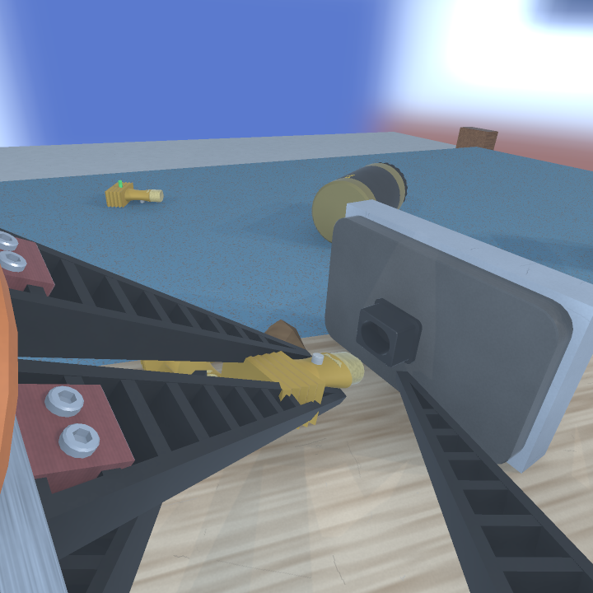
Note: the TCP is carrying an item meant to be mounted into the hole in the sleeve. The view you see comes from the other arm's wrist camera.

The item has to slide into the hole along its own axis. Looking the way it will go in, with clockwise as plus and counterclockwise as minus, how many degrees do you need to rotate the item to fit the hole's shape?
+6°
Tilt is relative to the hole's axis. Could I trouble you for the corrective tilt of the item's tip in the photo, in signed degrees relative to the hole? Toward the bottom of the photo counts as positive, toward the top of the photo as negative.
-10°
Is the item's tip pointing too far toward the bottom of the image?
Yes
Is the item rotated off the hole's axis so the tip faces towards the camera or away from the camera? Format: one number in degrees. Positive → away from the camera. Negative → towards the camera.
12
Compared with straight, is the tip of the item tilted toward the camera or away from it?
The tip is tilted 12° away from the camera.
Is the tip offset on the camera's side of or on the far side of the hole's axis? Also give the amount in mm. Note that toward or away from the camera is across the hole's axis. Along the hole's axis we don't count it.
0.7 mm to the camera's side
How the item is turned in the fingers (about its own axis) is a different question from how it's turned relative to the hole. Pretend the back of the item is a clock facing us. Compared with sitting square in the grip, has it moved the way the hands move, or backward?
It has moved backward, 19°.
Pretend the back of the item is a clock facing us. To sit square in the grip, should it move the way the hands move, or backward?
It should move the way the hands move, 19°.
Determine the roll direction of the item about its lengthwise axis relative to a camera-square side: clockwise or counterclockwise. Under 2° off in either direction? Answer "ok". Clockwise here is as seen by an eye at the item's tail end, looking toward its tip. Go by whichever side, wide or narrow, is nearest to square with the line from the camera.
Clockwise
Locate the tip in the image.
(350, 367)
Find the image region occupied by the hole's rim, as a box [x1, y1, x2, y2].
[361, 320, 389, 355]
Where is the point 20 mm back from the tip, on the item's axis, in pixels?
(315, 372)
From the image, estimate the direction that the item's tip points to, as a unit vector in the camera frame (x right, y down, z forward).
[0.77, -0.01, 0.64]
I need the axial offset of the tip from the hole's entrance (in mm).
18.5
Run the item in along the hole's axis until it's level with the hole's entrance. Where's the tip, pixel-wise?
(382, 353)
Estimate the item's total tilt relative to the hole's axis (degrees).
15
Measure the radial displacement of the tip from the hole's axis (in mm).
7.8
